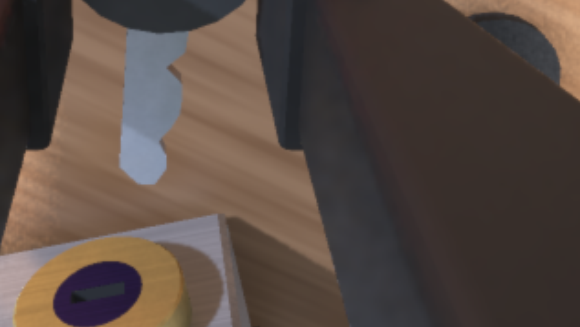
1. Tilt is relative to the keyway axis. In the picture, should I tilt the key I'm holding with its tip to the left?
No

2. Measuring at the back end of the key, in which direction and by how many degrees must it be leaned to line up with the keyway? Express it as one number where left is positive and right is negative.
+13°

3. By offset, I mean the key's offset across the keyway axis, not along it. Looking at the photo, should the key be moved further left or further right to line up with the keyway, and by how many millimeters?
Further left, 11 mm

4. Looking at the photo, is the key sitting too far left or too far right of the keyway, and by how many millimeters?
Too far right, 11 mm

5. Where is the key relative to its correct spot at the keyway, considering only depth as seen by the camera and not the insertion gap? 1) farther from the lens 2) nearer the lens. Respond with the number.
2

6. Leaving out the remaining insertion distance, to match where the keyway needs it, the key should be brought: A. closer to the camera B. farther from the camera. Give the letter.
B

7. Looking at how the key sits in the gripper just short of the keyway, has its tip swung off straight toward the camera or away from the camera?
Its tip has swung 15° away from the camera.

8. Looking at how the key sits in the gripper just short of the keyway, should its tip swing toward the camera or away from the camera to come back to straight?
Its tip should swing 15° toward the camera.
